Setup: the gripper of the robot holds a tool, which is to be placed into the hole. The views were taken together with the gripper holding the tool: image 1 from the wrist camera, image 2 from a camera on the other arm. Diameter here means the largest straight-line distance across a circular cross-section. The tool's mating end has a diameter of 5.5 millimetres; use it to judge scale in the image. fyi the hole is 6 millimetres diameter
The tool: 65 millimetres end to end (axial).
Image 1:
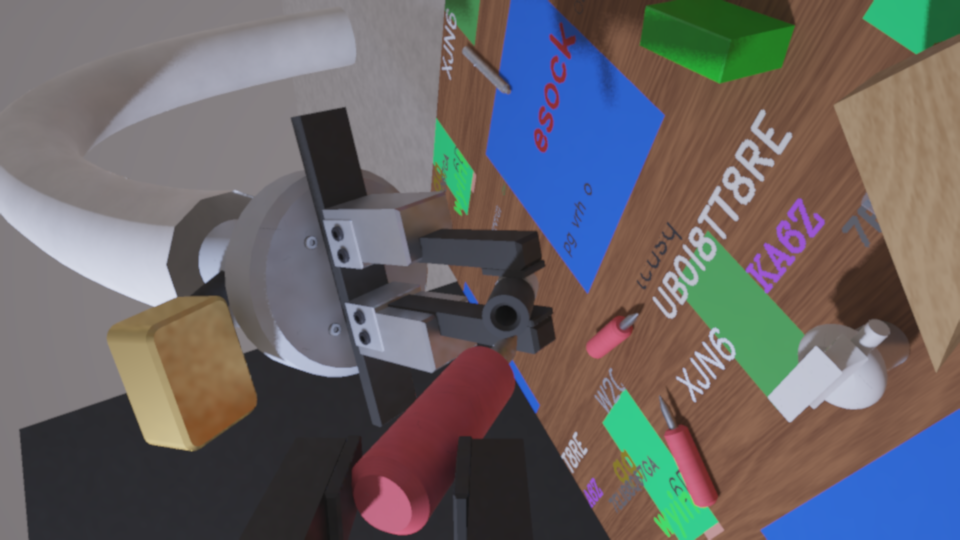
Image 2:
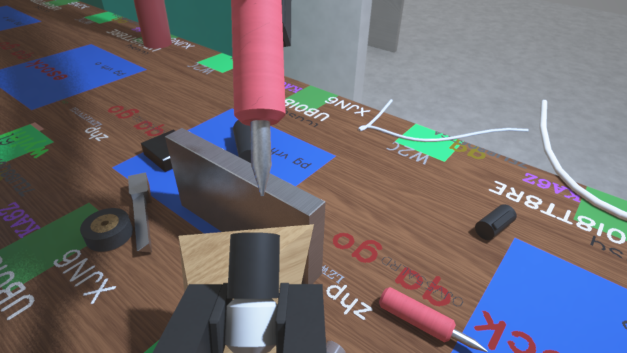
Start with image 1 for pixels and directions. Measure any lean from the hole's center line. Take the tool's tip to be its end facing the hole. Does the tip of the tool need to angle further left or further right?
Further left
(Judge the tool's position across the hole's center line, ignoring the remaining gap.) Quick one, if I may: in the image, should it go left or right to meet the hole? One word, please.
left
